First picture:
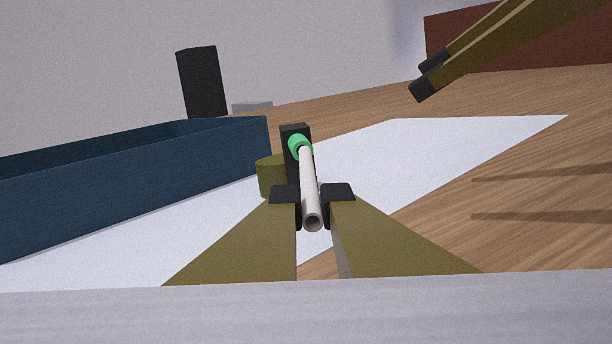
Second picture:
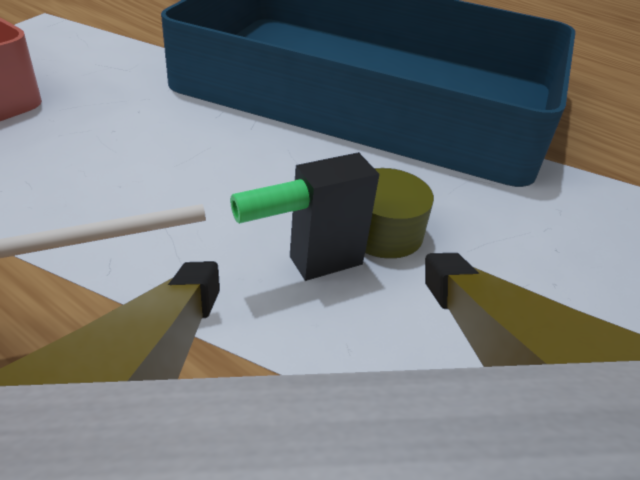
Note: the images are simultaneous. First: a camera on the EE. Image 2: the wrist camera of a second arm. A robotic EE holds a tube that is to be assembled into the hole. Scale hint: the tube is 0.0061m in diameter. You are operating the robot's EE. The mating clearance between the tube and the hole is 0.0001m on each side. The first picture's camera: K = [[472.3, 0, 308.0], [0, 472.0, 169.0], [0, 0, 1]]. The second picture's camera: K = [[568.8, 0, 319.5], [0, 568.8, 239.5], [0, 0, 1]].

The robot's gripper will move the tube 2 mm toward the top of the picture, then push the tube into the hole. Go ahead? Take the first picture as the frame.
No. That move goes the wrong way. Swing the tube's back end 5 degrees to the right, pivoting on its tip. Move the tube 2 mm toward the bottom of the picture. Then guide it straight in.
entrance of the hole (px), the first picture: [302, 151]
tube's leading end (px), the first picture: [304, 151]
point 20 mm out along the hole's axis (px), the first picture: [307, 158]
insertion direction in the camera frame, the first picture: [-0.12, -0.20, 0.97]
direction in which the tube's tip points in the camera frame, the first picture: [-0.03, -0.24, 0.97]
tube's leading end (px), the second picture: [203, 212]
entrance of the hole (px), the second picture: [234, 209]
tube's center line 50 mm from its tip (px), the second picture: [49, 239]
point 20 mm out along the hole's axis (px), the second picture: [179, 221]
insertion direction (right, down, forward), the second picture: [0.89, -0.23, 0.38]
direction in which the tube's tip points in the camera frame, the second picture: [0.93, -0.19, 0.31]
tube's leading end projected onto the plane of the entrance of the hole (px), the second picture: [234, 205]
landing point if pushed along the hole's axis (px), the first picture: [302, 147]
